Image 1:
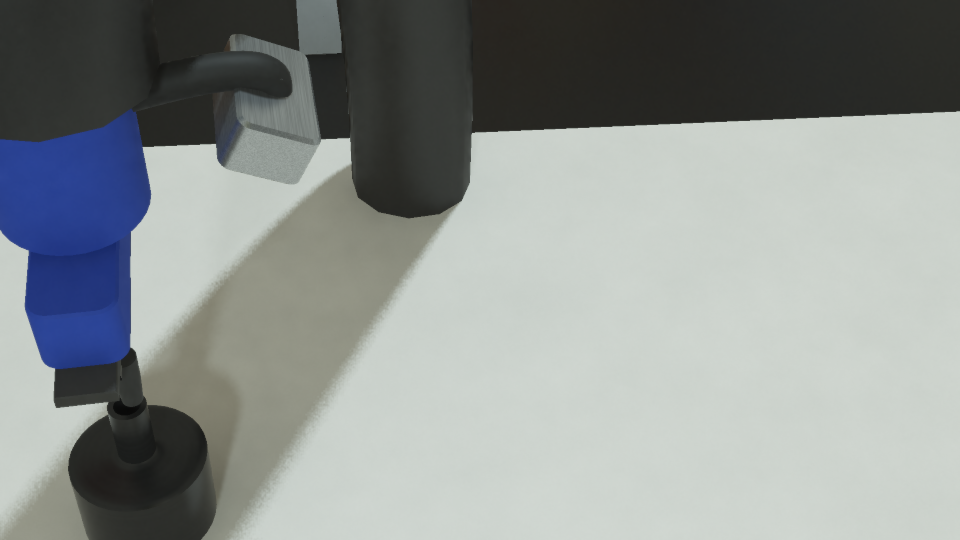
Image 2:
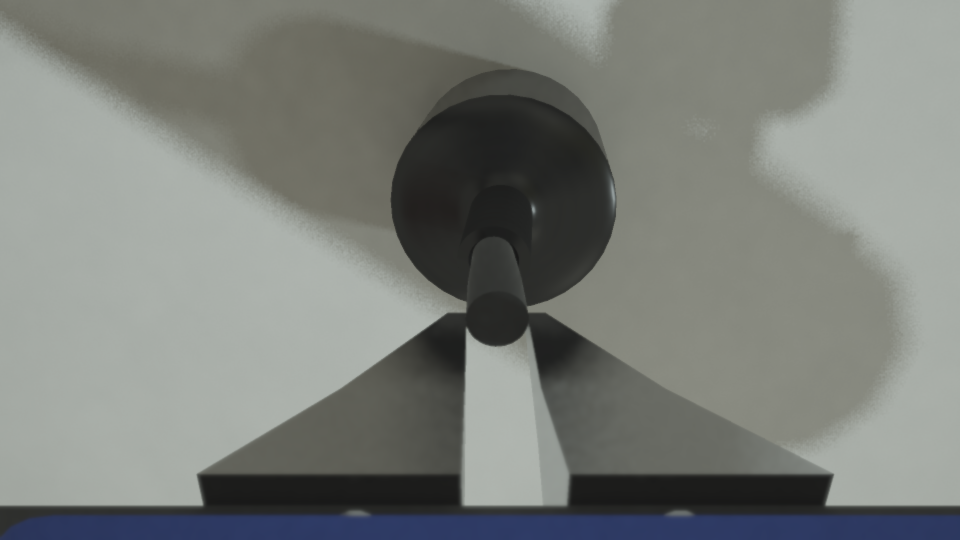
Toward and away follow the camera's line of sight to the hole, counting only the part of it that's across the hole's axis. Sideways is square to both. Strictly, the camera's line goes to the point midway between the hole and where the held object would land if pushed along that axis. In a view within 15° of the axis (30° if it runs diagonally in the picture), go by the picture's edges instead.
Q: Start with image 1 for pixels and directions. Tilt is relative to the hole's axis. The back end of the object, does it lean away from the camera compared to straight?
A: No
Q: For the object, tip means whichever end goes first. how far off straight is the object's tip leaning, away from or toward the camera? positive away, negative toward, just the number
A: +5°
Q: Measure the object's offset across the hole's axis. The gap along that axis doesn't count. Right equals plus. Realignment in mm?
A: -3.2 mm
